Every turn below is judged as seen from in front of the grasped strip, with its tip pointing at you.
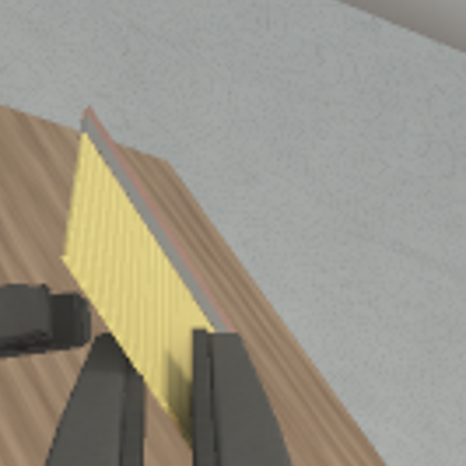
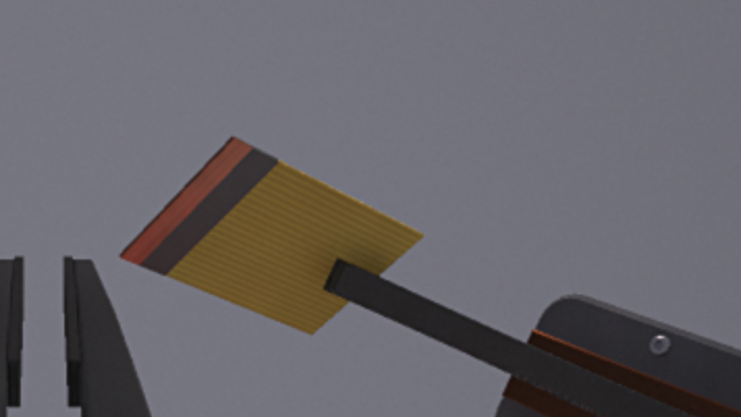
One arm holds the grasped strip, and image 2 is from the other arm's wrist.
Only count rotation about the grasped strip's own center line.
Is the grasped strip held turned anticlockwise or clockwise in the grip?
clockwise
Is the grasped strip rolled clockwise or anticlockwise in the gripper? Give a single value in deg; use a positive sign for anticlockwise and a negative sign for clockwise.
-32
